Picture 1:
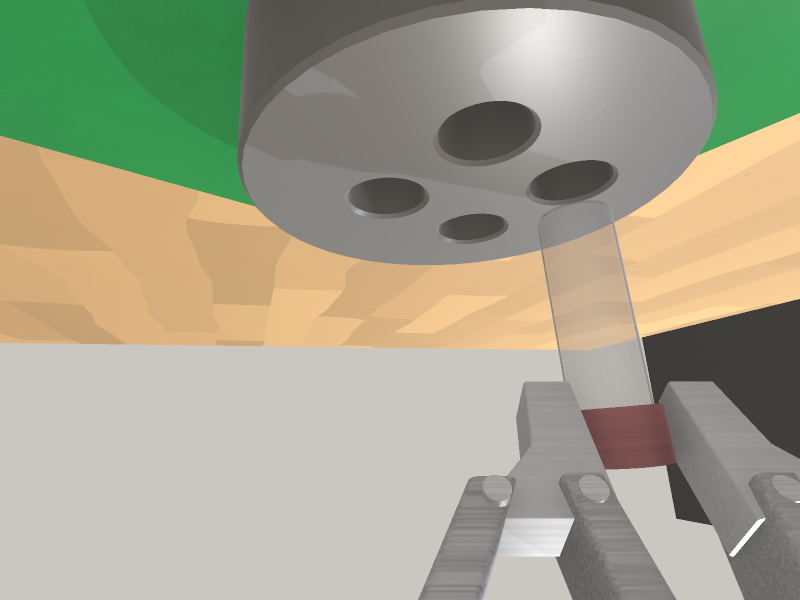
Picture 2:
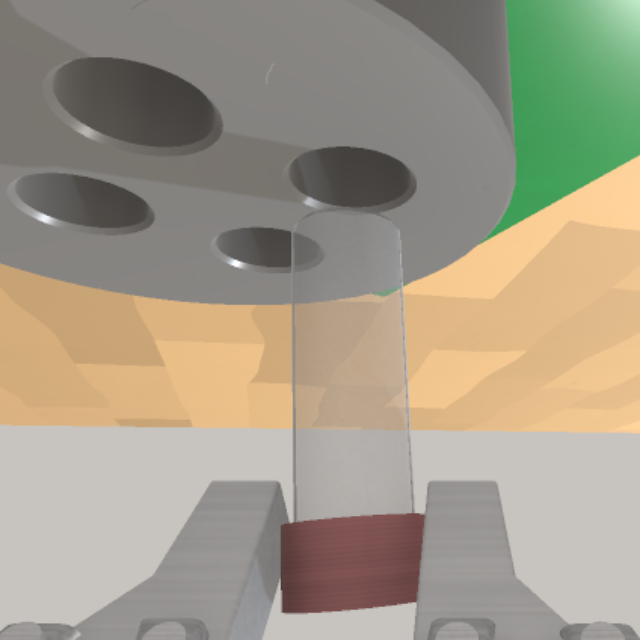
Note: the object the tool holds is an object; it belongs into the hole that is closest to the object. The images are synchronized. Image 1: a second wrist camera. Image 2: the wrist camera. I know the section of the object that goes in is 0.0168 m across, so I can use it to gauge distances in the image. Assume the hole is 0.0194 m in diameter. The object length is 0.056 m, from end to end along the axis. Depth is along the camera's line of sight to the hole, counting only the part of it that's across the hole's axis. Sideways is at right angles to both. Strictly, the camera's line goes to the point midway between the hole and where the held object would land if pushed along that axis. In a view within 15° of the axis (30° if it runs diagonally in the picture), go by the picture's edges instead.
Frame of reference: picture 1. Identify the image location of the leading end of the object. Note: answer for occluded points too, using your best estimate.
(572, 215)
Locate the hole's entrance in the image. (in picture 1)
(570, 184)
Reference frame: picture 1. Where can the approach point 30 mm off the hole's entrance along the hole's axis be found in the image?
(590, 303)
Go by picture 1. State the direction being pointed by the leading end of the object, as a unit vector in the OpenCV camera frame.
[-0.08, -0.96, 0.26]
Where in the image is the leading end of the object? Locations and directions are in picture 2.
(346, 229)
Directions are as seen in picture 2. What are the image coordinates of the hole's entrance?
(350, 183)
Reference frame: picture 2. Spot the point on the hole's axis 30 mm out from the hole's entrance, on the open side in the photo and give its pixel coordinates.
(349, 363)
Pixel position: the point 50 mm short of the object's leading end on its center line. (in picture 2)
(356, 558)
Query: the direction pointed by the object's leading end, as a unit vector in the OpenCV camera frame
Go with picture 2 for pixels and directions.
[-0.08, -0.96, 0.26]
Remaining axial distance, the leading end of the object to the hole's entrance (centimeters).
0.80 cm
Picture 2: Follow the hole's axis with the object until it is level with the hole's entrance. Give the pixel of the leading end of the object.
(346, 184)
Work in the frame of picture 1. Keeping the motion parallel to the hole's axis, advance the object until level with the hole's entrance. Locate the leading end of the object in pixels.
(567, 185)
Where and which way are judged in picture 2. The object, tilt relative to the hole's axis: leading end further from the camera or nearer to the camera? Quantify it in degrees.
0°
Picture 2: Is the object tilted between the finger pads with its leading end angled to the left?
Yes
